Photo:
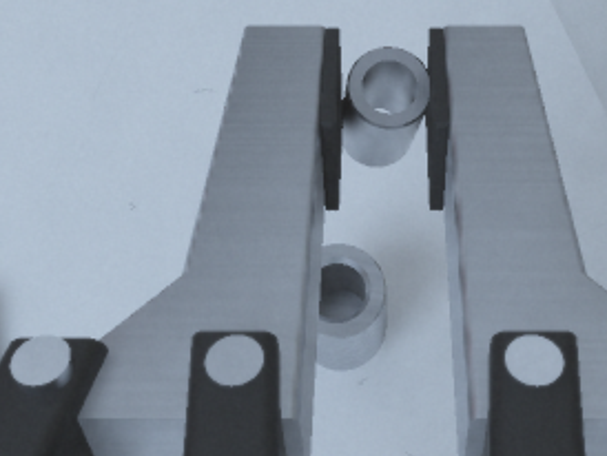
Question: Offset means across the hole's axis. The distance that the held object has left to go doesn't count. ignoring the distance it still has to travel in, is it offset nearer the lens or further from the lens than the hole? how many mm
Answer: further from the lens, 1.5 mm
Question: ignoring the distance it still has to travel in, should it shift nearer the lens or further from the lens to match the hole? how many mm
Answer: nearer the lens, 1.5 mm
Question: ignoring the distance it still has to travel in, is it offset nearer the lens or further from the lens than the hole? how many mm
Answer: further from the lens, 1.5 mm
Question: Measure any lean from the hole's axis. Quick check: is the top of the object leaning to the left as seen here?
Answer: No.
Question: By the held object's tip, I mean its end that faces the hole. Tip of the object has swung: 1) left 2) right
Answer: 1
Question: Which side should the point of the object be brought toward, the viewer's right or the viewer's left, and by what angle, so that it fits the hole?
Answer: The viewer's right, 4°
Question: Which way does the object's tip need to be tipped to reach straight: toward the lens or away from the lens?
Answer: Toward the lens, by 12°.
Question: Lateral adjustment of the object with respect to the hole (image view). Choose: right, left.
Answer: Left
